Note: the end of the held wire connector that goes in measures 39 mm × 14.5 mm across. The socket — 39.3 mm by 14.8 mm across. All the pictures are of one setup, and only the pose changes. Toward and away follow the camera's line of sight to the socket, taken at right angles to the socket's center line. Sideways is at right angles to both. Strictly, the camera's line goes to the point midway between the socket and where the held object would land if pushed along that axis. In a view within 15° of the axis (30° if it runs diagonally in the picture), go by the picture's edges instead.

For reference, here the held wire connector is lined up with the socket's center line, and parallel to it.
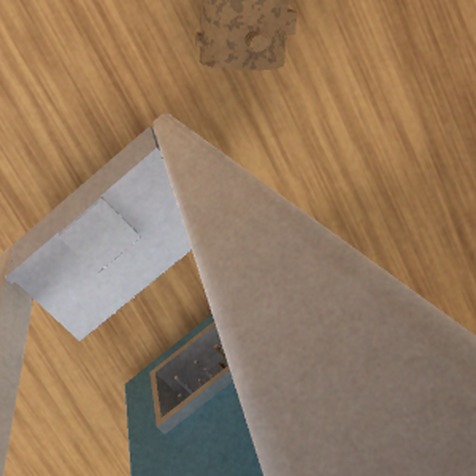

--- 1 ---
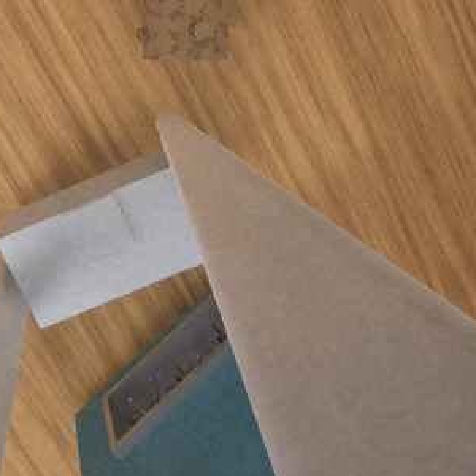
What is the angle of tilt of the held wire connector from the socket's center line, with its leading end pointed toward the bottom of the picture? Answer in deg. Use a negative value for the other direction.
+18
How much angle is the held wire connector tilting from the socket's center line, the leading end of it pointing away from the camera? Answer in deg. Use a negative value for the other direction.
+3
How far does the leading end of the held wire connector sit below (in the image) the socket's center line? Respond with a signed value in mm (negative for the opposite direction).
-4.1
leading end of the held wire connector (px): (127, 277)

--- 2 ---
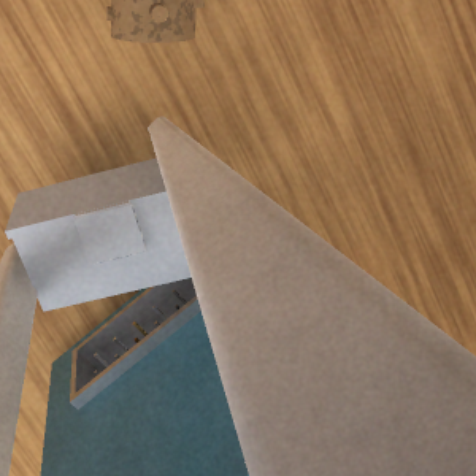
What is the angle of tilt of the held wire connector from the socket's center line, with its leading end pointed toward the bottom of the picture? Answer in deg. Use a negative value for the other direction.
+21
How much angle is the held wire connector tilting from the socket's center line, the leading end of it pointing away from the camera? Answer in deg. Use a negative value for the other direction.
+15
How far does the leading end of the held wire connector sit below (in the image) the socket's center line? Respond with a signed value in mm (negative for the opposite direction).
-6.3
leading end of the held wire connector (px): (132, 270)

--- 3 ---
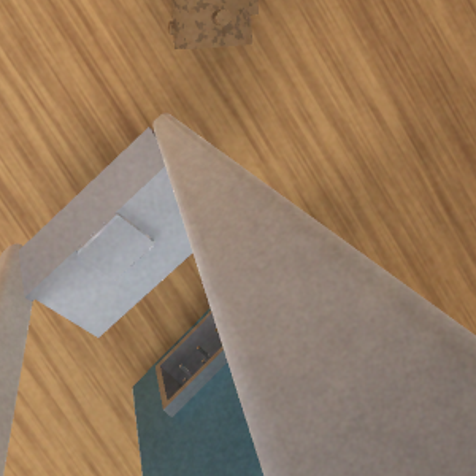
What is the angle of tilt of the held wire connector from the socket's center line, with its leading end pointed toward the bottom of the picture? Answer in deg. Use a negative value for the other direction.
-5
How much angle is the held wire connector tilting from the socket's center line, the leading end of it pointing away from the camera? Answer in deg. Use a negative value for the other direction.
+21
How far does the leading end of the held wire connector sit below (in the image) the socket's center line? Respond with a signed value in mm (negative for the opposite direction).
0.0
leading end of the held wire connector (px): (154, 258)

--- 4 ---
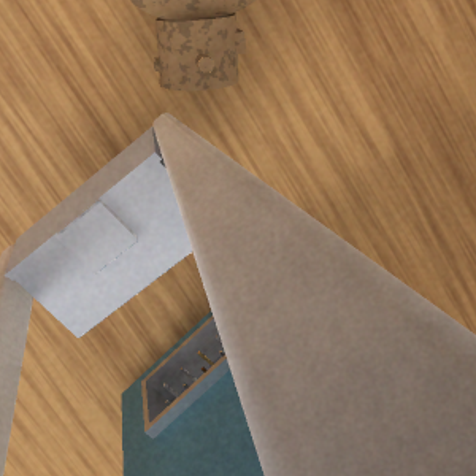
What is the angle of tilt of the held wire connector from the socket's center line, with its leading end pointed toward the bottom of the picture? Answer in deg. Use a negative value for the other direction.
+3
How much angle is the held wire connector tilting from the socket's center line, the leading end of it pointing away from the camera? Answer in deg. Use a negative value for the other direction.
+4
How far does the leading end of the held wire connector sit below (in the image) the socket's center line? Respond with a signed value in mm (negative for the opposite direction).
-5.4
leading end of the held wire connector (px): (147, 266)

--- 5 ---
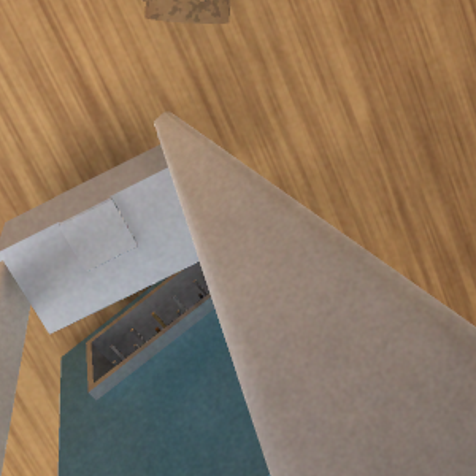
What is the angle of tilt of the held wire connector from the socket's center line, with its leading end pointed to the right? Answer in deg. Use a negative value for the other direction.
-11
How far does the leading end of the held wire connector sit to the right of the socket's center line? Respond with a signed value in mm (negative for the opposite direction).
0.0
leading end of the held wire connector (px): (132, 276)

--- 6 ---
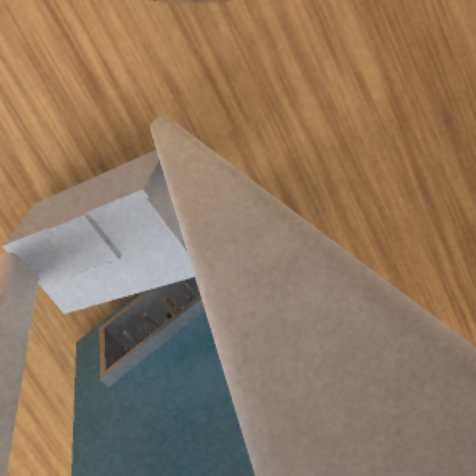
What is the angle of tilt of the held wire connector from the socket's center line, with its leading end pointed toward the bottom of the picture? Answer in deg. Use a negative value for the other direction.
+6
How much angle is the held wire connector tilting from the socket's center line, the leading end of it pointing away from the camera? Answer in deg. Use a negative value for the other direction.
+1
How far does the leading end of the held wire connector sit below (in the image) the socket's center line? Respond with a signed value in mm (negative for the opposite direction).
+1.4
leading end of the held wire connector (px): (140, 271)
